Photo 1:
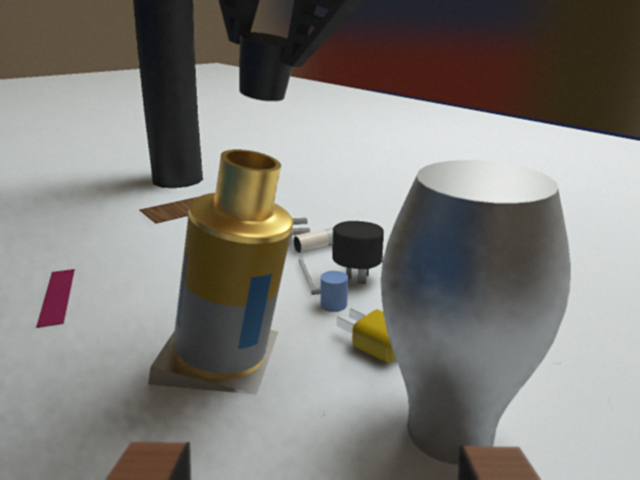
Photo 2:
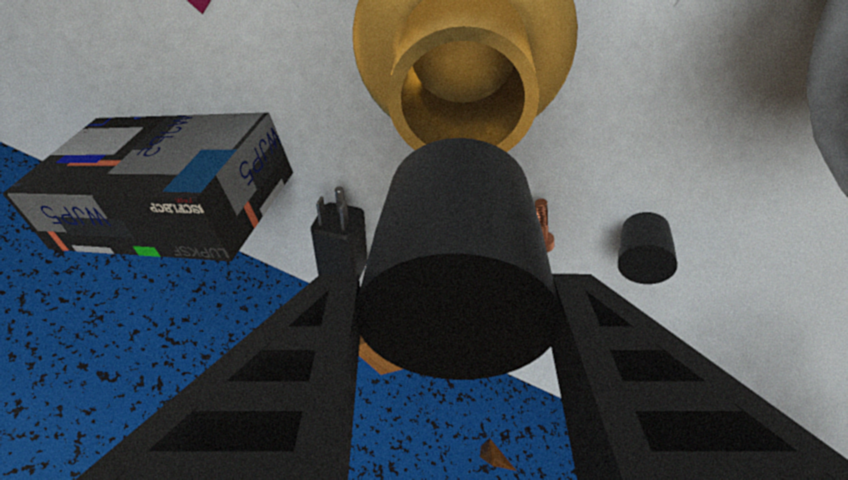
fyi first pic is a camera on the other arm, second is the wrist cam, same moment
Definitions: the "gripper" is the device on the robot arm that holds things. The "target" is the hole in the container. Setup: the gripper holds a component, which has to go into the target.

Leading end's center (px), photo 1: [262, 94]
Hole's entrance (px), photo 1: [251, 159]
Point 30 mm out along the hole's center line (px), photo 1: [261, 98]
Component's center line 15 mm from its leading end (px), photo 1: [266, 61]
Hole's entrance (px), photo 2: [462, 101]
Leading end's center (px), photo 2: [458, 195]
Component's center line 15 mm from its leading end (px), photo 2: [457, 267]
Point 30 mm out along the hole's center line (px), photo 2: [460, 188]
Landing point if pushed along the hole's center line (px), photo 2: [460, 100]
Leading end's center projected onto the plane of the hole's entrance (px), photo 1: [251, 159]
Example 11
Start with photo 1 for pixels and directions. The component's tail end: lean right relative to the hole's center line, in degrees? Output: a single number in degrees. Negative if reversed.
-2
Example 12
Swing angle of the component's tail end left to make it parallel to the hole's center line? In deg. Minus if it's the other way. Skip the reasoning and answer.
-2
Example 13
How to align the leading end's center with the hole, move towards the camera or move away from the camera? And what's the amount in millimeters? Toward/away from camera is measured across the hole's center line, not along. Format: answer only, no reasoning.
Towards, 0.3 mm
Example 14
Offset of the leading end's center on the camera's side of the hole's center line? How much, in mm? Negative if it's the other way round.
-0.3
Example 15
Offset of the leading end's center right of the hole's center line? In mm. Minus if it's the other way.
-0.1
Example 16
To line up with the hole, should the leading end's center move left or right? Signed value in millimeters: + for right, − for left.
+0.1
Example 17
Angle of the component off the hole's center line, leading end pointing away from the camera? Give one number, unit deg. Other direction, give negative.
+4
